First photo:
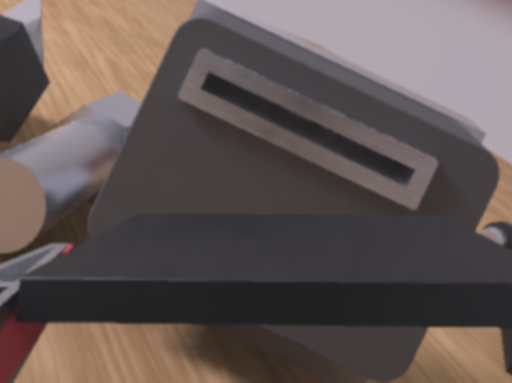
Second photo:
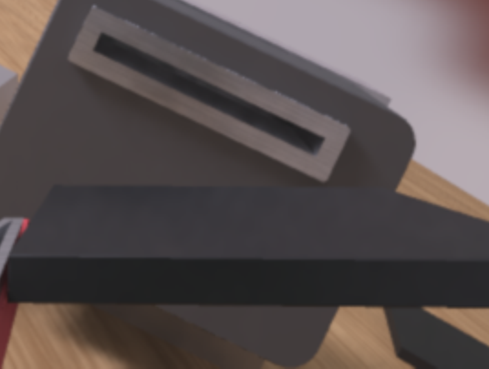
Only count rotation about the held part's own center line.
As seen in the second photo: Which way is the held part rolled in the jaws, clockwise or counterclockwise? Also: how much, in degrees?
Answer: 0 degrees
